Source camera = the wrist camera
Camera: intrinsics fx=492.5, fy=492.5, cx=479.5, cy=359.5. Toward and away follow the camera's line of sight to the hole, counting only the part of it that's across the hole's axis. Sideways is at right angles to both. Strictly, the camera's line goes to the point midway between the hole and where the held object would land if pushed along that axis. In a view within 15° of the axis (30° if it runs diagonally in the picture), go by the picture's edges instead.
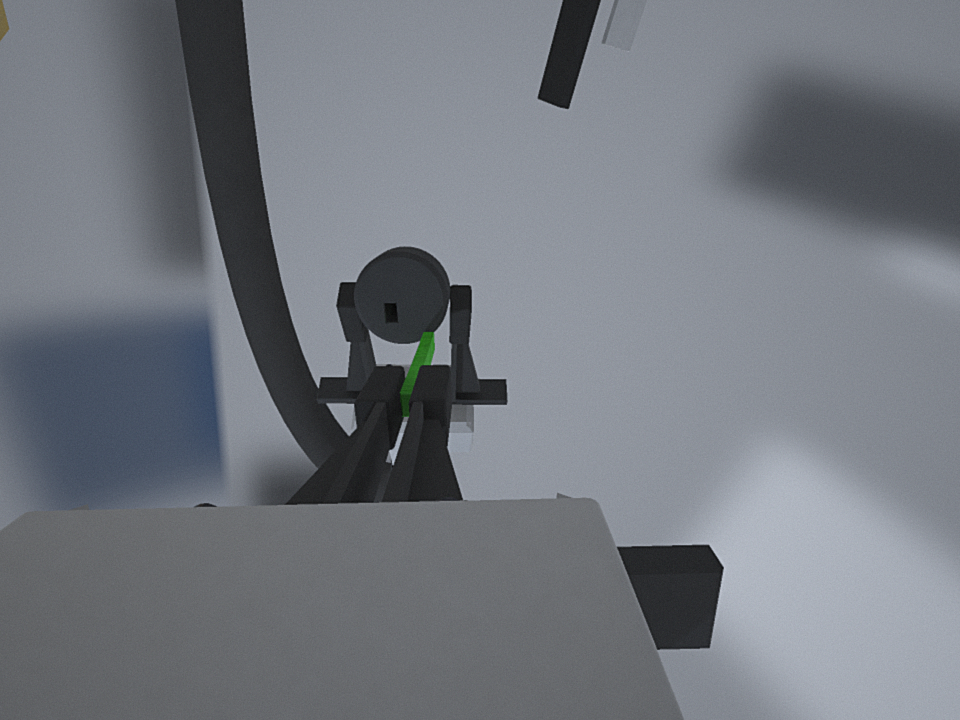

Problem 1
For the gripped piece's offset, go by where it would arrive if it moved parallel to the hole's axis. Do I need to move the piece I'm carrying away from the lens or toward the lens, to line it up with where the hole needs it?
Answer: I need to move it toward the lens.
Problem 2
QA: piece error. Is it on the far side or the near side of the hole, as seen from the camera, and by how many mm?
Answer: Far side, 4 mm
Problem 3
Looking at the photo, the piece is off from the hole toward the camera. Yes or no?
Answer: No
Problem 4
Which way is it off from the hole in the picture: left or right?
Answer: Right
